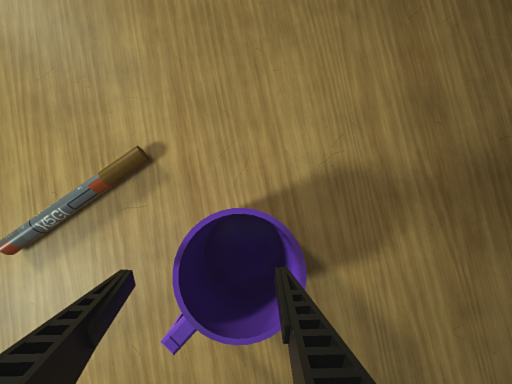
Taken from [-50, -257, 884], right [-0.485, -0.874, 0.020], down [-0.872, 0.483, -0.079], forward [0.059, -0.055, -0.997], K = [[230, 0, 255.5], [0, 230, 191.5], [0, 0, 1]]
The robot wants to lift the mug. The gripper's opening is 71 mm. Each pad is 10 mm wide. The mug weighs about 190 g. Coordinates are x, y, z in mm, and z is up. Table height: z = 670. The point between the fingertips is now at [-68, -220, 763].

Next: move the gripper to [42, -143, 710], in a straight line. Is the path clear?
No

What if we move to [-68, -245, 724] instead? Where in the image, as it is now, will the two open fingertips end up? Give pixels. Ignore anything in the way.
[196, 242] and [300, 240]

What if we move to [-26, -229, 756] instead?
[121, 197] and [250, 196]

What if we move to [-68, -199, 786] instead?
[57, 320] and [235, 317]

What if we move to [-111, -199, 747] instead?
[150, 358] and [276, 355]
